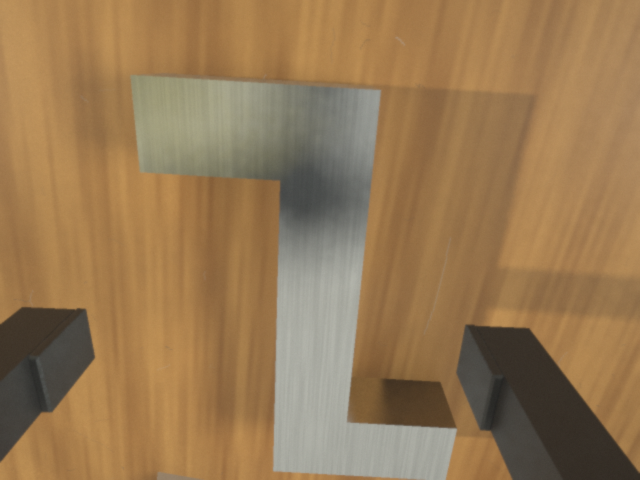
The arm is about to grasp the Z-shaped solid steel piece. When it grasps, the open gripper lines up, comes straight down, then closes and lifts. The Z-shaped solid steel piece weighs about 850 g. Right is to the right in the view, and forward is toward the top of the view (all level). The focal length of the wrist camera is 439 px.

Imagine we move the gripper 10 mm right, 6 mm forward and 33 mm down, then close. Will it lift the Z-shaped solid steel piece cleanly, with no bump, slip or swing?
Yes

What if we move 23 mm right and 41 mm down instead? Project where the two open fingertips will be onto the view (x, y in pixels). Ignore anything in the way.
(222, 263) and (494, 274)
